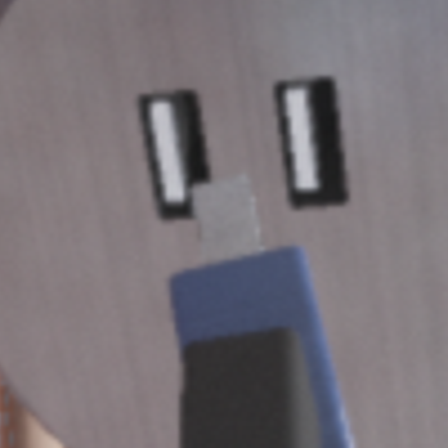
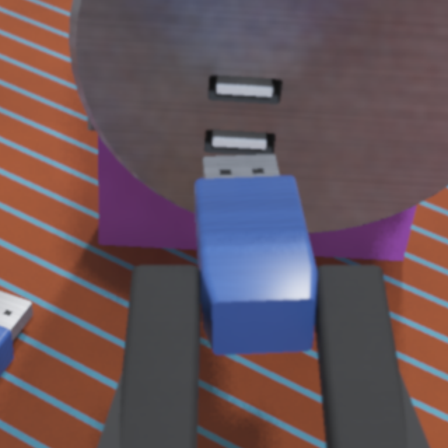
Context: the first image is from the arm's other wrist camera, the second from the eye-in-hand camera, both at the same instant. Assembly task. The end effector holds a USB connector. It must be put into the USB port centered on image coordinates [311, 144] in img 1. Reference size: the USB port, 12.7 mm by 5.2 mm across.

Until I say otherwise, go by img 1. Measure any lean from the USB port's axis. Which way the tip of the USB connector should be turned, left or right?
It should be turned to the right.
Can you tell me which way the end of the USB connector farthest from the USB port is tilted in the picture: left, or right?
Right
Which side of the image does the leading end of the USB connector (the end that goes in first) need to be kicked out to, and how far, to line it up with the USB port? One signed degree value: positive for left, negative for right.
-9°
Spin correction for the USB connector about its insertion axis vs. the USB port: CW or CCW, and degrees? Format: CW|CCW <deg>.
CW 4
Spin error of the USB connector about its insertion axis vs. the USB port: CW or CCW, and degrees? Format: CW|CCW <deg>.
CCW 4
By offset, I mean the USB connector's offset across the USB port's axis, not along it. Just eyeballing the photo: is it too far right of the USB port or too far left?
It's too far left.
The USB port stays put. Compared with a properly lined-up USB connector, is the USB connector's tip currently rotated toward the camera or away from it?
The tip is rotated 2° toward the camera.
